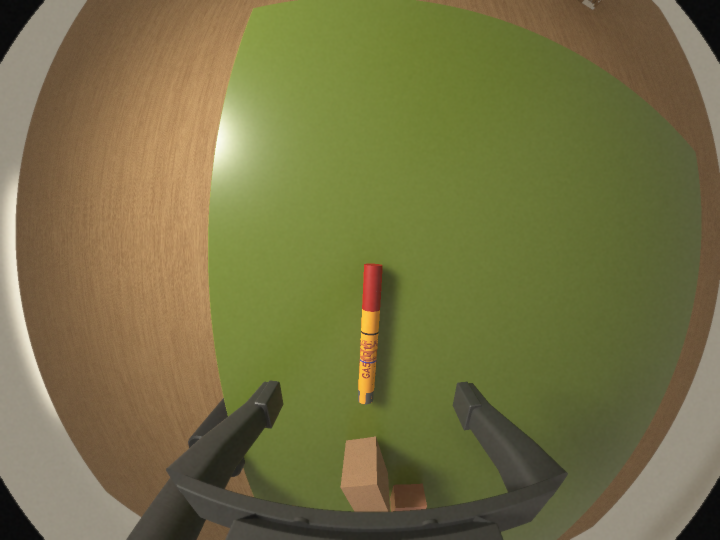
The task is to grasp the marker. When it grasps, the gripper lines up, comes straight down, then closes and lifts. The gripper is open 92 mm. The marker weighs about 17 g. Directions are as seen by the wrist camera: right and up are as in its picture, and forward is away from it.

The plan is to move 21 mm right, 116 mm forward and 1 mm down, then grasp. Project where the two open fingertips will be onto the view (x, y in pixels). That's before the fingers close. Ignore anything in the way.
(337, 339) and (433, 339)

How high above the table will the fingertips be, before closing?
3 mm

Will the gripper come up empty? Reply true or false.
false
